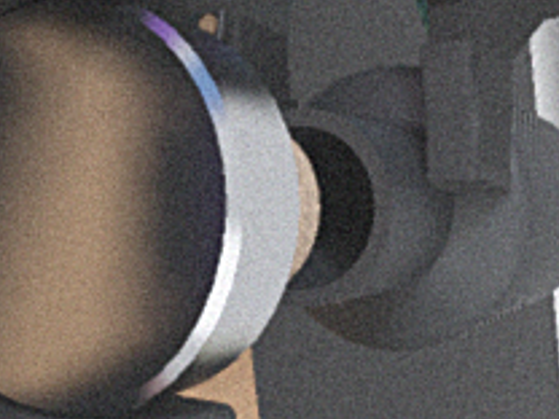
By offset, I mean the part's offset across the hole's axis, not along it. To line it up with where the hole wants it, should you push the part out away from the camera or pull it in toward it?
Push out
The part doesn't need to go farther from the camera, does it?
Yes, it does.
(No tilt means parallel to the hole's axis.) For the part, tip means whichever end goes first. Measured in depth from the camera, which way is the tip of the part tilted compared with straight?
Away from the camera
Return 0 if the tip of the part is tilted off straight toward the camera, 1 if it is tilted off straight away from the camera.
1
